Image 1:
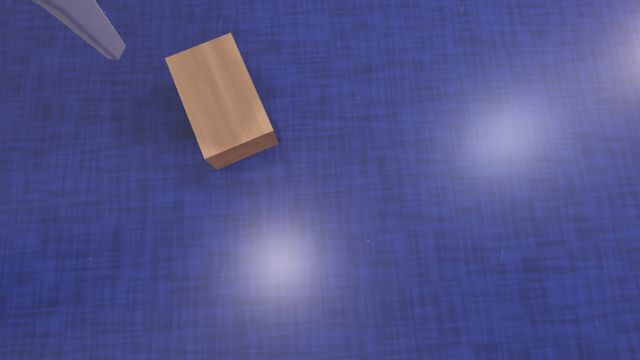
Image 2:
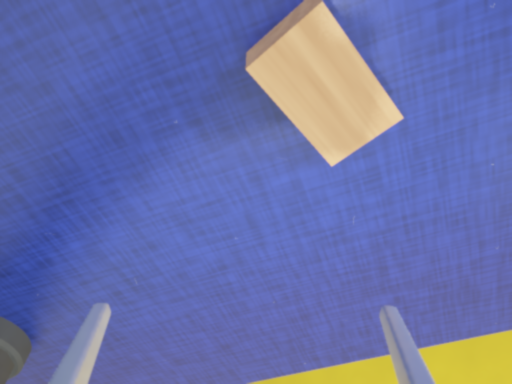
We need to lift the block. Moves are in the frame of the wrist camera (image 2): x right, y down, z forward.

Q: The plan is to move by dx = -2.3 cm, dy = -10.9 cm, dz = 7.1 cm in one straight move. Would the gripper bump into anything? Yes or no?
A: Yes

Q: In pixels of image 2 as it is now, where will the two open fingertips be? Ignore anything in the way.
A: (117, 53) and (290, 56)
